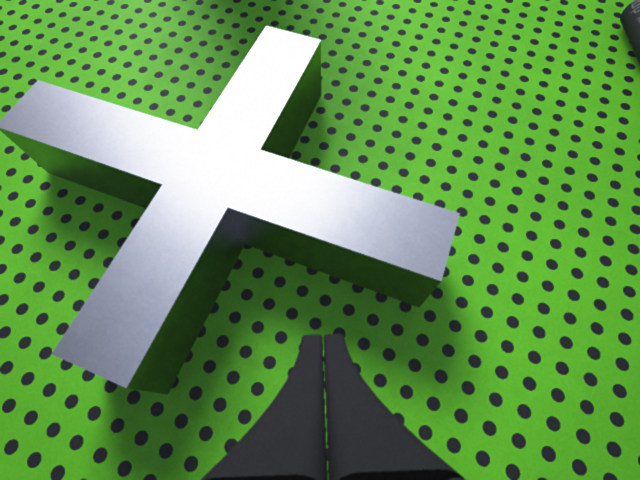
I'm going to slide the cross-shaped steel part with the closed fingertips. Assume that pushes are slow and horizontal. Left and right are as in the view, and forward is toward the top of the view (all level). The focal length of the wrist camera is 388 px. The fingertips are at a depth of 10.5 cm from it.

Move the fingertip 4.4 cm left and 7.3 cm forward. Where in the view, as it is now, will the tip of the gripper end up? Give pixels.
(195, 142)

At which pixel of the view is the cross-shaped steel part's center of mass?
(222, 190)

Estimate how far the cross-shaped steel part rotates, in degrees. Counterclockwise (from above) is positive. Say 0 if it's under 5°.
0
